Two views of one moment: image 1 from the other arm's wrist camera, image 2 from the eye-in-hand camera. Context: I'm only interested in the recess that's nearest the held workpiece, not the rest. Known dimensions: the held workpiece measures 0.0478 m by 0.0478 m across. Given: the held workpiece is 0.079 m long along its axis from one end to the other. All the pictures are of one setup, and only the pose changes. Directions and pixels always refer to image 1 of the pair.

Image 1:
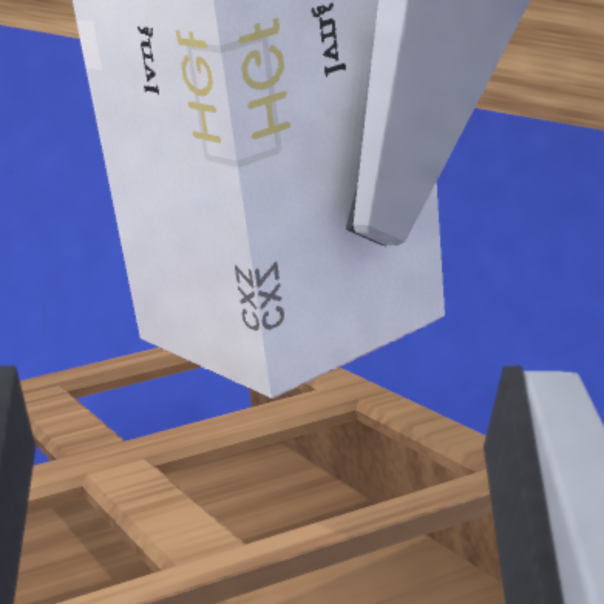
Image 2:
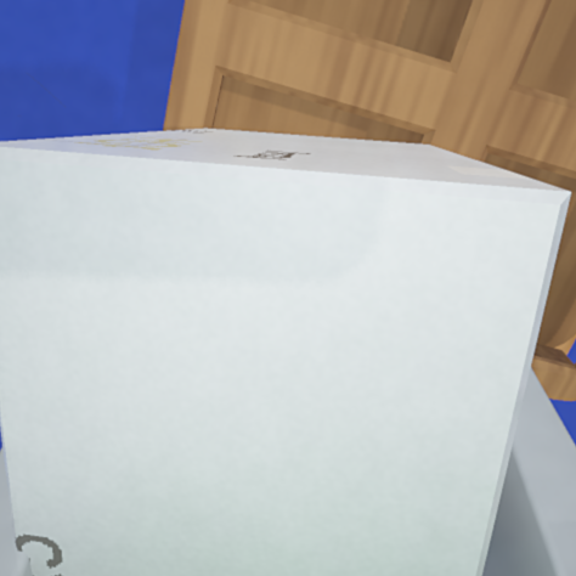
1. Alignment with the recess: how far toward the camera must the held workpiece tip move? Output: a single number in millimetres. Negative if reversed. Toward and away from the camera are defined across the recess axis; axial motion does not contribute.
2.6

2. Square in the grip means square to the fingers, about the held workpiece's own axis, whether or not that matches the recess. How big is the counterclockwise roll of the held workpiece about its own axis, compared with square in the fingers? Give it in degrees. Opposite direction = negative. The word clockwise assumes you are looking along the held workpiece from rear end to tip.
-4

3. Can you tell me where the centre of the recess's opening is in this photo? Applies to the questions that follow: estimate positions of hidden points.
[308, 462]

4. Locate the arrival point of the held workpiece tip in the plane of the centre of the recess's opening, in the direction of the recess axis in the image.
[304, 458]

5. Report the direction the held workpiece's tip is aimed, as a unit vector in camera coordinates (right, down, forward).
[0.13, 0.86, 0.50]

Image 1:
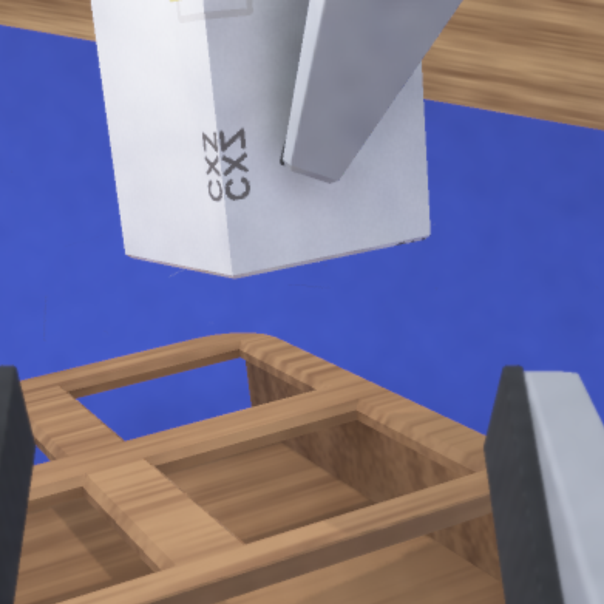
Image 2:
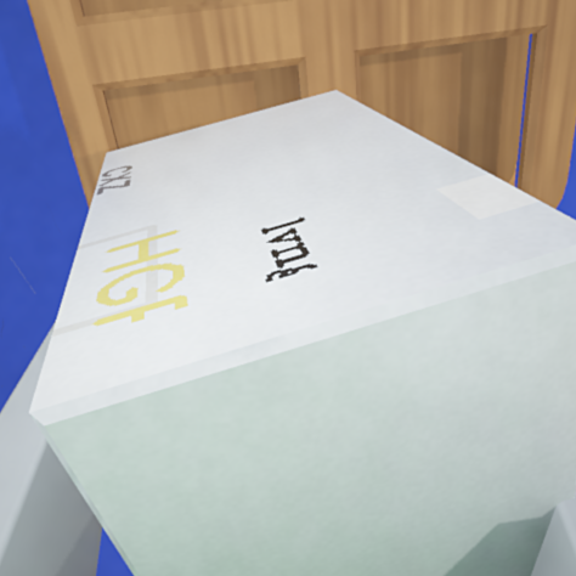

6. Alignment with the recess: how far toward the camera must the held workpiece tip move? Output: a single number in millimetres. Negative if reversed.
4.2

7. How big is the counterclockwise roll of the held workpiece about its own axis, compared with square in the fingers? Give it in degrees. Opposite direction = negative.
12

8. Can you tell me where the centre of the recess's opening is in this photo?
[308, 462]

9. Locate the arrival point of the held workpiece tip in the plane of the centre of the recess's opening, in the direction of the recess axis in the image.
[297, 456]

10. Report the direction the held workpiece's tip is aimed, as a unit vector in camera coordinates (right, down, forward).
[0.10, 0.94, 0.33]

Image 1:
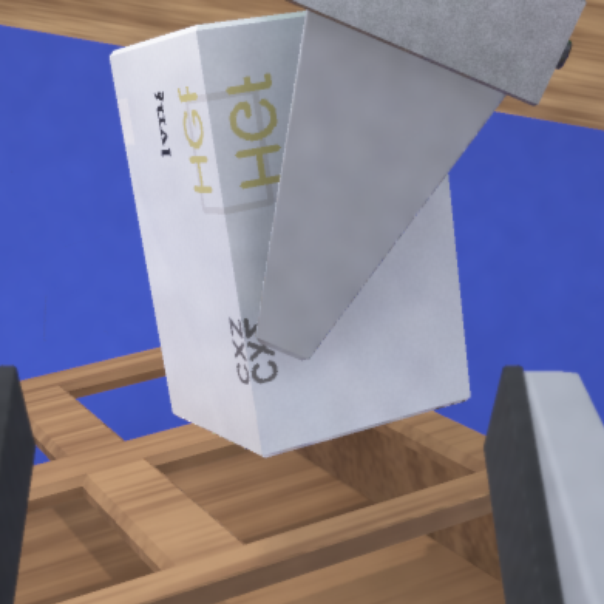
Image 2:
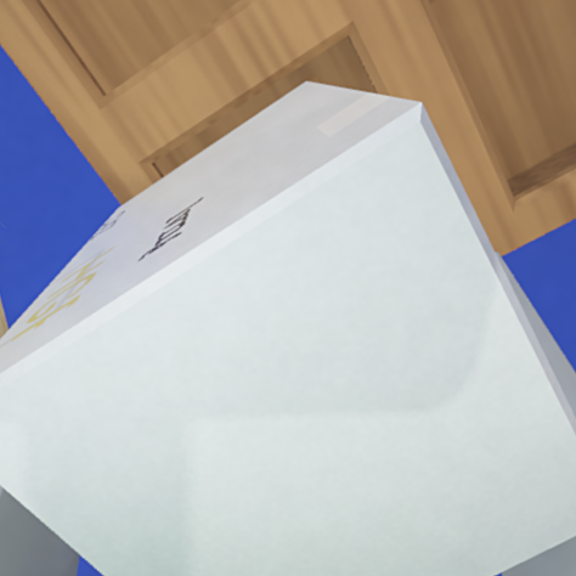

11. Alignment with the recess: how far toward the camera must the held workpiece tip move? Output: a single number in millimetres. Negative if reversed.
-8.4

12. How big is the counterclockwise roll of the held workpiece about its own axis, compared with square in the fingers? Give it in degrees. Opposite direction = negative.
32

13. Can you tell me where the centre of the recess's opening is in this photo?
[308, 462]

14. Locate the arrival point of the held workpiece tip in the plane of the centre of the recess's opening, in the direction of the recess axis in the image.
[322, 475]

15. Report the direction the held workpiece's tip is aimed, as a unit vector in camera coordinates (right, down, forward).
[0.15, 0.94, 0.30]

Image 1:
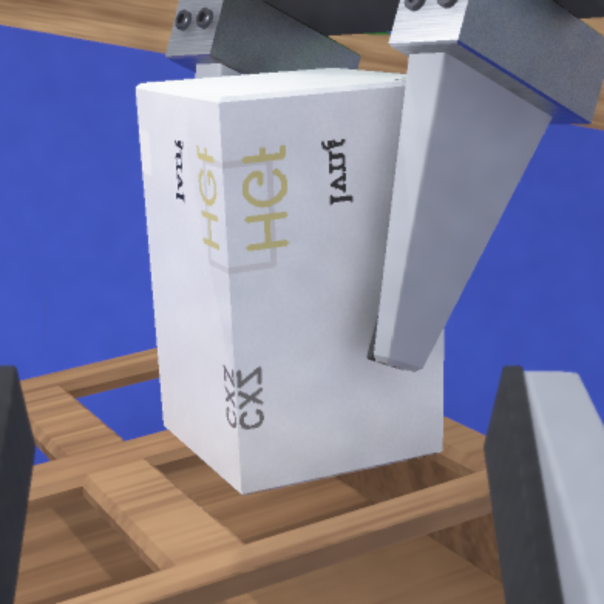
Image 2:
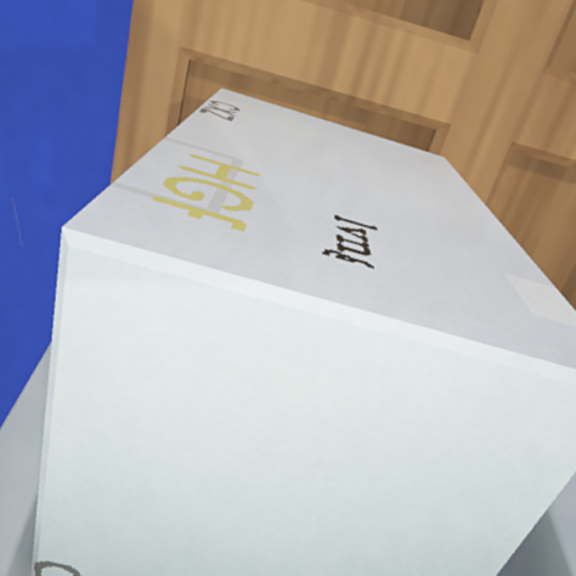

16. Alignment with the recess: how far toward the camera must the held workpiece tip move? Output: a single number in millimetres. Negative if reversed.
3.7

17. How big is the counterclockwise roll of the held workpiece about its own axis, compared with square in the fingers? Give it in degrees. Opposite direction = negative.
-16

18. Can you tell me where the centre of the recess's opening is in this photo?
[308, 462]

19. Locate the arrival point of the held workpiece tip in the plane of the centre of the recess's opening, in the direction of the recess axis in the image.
[299, 457]

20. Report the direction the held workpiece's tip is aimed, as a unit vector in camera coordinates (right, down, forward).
[0.05, 0.92, 0.38]

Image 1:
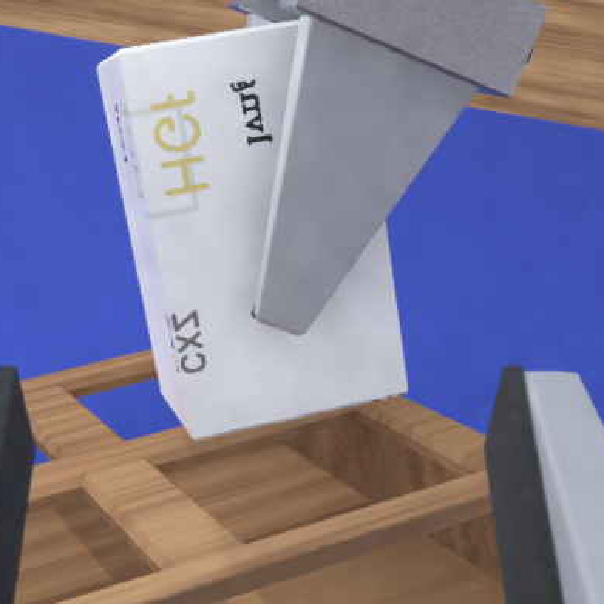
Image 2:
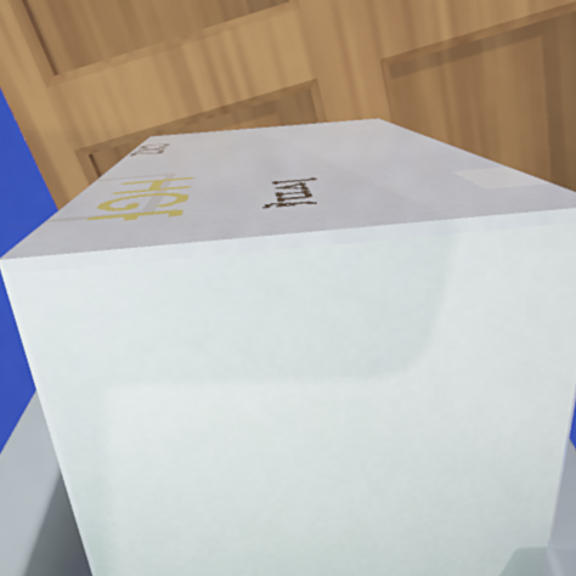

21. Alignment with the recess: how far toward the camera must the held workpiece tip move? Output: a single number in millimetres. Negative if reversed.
10.3

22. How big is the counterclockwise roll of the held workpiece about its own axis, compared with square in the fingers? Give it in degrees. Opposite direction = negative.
4

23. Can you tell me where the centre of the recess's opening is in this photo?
[308, 462]

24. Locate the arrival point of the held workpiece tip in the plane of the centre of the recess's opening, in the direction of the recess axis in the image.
[283, 448]

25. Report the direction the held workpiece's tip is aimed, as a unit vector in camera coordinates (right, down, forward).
[0.17, 0.94, 0.30]

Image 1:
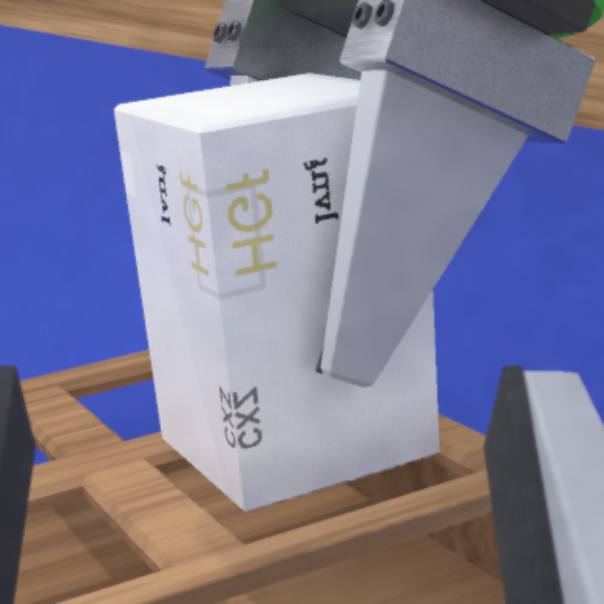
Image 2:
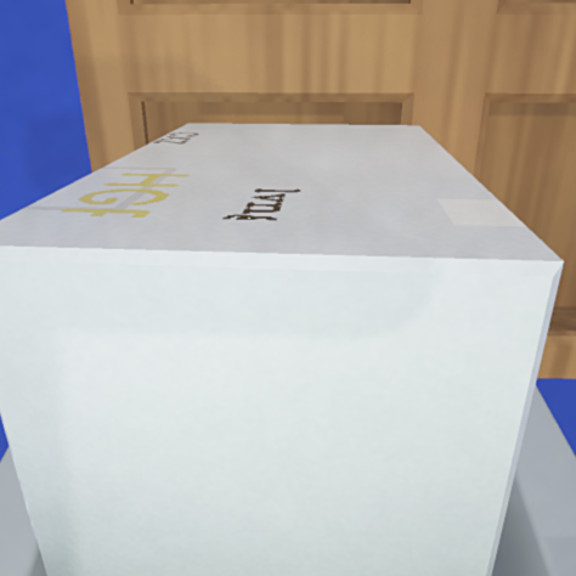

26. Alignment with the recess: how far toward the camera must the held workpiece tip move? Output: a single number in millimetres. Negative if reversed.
6.2

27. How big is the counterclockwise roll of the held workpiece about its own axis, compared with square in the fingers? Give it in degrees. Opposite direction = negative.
0

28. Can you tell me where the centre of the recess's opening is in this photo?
[308, 462]

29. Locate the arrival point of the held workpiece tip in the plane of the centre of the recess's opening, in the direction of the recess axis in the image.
[296, 453]

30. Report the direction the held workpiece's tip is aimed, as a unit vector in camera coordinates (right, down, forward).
[0.10, 0.90, 0.42]
